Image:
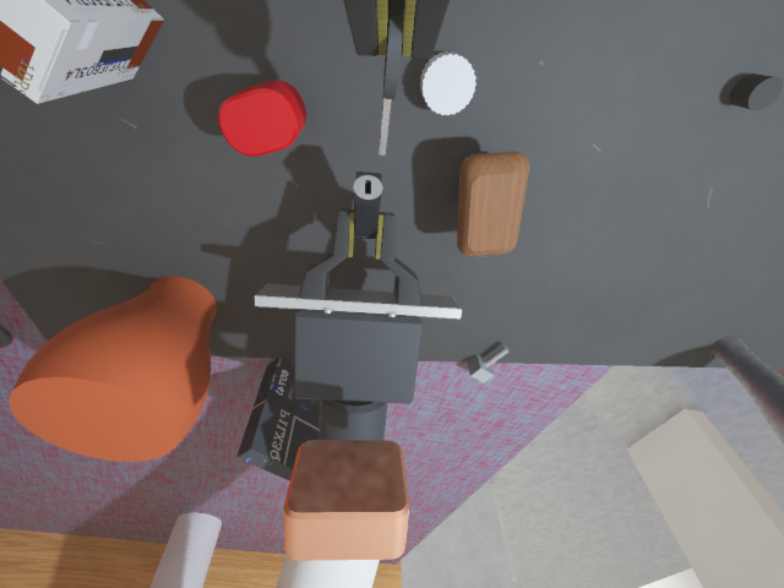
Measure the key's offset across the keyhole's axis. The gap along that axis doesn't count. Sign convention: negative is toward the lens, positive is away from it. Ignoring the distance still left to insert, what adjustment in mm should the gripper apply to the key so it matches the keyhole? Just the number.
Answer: 1.1

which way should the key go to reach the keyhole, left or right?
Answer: left
